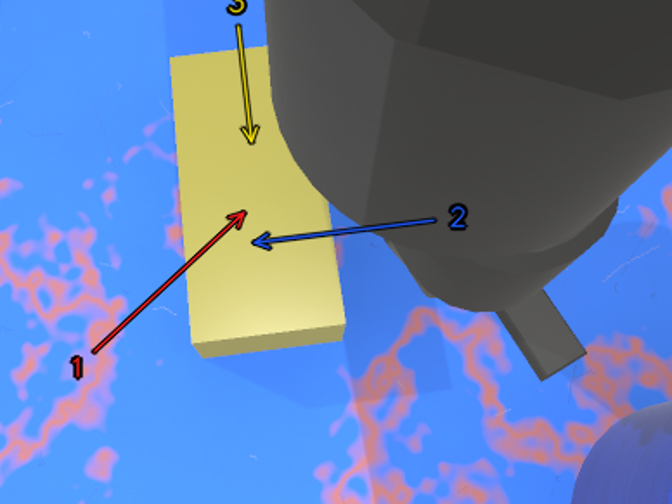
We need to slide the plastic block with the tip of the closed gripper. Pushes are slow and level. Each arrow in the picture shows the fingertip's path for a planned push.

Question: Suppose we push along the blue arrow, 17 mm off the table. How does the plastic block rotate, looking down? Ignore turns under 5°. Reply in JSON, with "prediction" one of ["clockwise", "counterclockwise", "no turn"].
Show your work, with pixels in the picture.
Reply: The push goes from [434, 220] to [254, 242].
In the picture, it goes mostly left.
The center of mass is at [254, 197]. Projected to the push's height, it's at [253, 193].
The push's line passes below the center of mass.
Pushing left, below the center of mass, turns it clockwise.
Answer: {"prediction": "clockwise"}
